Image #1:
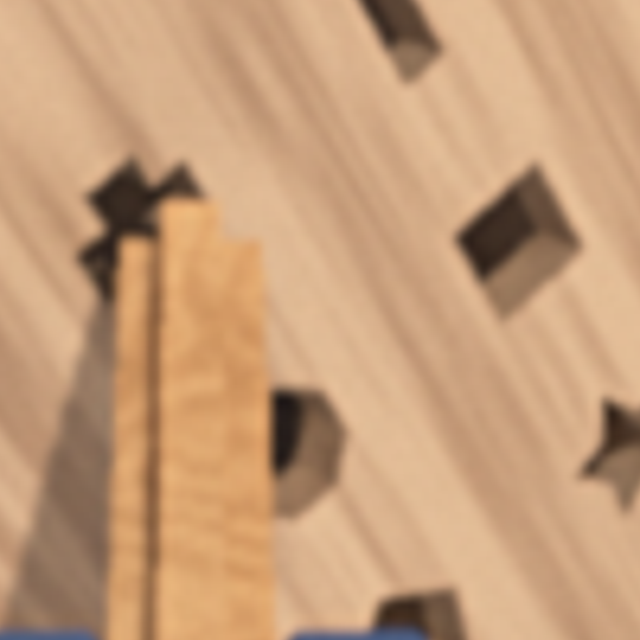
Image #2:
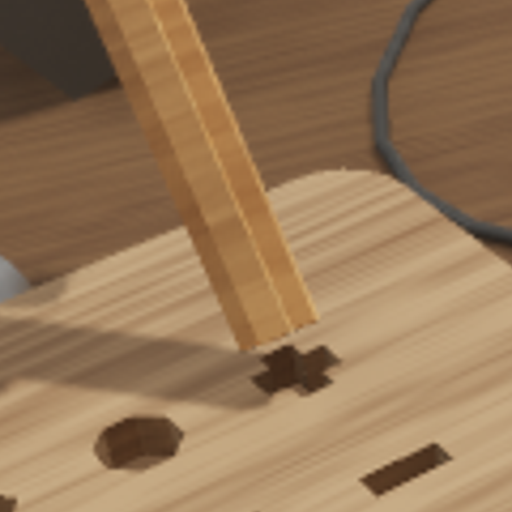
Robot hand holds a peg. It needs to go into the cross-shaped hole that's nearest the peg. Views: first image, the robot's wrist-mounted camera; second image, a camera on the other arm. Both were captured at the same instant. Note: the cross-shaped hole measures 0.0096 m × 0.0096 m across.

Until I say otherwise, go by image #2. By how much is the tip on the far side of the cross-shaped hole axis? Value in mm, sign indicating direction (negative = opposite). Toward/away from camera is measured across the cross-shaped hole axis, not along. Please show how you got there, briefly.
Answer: Image #2: tip at [280, 335], cross-shaped hole at [296, 370]
Image #1: tip at [192, 262], cross-shaped hole at [145, 232]
Let g be the gap along the axis, d the offset away from image #2's camera, and s the offset to the right in image #2
s ≈ -0.9 mm
In image #2 it looks 3.9 mm out along the axis: 0.81 g + 0.58 d = 3.9
In image #1 it looks 3.4 mm out along the axis: 0.52 g - 0.69 d - 0.5 s = 3.4
Solving: g = 5.1 mm, d = -0.4 mm
So: -0.4

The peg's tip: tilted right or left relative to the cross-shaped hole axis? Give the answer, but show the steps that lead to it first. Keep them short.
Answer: Tip at [280, 335]
30 mm back along its center line: [161, 62]
If it were straight, that would be at [229, 82]
The difference has a component of 65.2 px left
At about 9.98 px/mm, that's 65.2 / 9.98 = 6.5 mm
Its back end leans asin(6.5 / 30) = 13° that way, so its tip points right
So: right

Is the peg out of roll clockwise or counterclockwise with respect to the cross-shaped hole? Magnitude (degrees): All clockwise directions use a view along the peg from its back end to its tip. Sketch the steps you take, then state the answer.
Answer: Across its tip, its midline runs from [243, 350] to [318, 320]
Matched to the cross-shaped hole, that would run from [245, 351] to [315, 320]
So it's rolled about 29° clockwise
So: clockwise, 29 degrees

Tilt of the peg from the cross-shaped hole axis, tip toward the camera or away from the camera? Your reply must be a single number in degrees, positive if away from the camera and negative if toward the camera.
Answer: -32

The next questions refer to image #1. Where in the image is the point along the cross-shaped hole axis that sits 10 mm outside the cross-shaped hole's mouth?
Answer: [223, 267]

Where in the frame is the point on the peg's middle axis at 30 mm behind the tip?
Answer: [192, 546]

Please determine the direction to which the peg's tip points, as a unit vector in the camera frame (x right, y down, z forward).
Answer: [0.00, -0.68, 0.73]

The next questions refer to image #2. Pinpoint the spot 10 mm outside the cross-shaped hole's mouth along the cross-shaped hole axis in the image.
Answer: [281, 294]

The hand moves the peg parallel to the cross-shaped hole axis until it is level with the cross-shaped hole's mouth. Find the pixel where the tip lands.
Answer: [288, 373]

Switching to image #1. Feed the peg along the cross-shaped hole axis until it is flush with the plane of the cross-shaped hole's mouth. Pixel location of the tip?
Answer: [153, 244]
